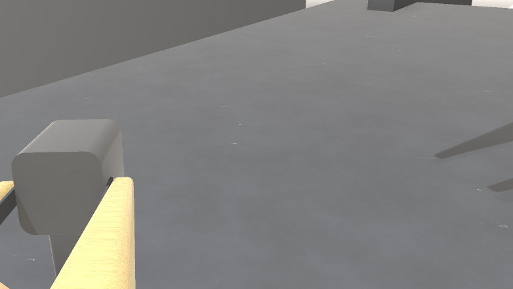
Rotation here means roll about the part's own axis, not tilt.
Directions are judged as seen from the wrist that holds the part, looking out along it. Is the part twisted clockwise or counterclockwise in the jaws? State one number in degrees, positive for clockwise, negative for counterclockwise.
-0.2

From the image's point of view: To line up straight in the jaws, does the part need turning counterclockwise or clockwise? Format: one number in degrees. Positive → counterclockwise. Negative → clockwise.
-0.2
